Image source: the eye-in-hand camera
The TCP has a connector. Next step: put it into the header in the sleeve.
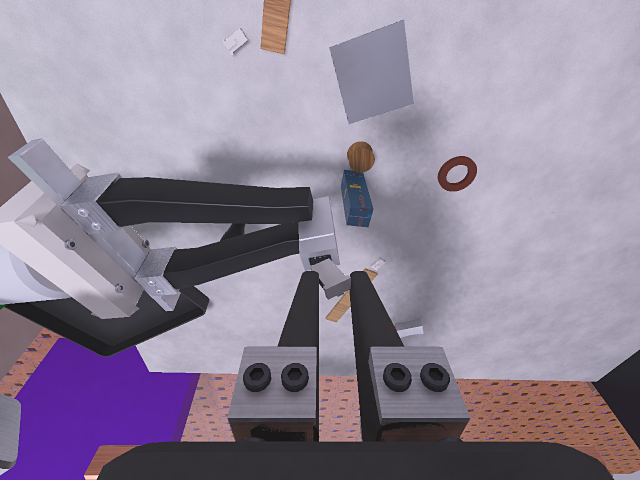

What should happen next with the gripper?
Swing the connector's rear end 21° left and 16° away from the camera, pivoting on its tip. Roll it 2° counterclockwise, as seen from its rear end. Move the connector 1.5 mm towards the camera. Then push it straight in.
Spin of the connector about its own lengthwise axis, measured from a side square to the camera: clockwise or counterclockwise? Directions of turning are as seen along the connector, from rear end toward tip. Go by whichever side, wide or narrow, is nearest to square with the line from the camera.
Clockwise
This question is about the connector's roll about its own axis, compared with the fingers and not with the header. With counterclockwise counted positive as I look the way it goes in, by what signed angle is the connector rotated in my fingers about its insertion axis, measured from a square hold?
13°
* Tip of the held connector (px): (320, 266)
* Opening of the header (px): (320, 259)
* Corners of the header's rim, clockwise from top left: (307, 258), (330, 254), (332, 261), (310, 265)
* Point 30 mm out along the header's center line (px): (326, 325)
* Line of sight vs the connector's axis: 39°
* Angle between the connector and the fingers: 25°
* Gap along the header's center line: 2.1 mm
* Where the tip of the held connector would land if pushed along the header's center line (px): (320, 262)
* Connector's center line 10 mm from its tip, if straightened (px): (322, 285)
